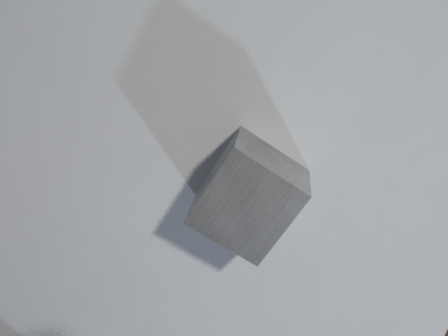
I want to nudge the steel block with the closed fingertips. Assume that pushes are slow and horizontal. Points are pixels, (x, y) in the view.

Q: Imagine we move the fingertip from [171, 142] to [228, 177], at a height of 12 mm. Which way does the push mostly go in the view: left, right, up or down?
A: right

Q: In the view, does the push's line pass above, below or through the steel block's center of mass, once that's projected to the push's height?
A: Through it

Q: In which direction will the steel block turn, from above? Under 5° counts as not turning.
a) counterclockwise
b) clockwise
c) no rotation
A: c
